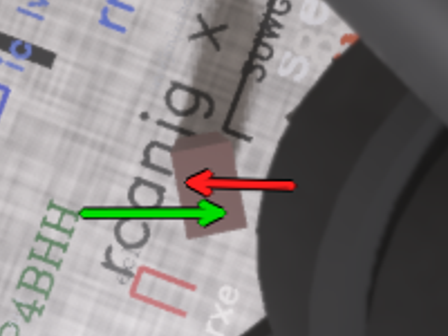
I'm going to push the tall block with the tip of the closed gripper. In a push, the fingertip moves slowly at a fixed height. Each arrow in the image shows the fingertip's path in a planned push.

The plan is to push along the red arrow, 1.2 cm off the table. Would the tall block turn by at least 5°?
Yes

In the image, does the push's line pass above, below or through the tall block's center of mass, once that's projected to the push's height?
Below it

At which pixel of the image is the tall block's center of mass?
[204, 174]

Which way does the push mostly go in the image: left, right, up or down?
left

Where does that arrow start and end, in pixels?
From [291, 185] to [190, 182]
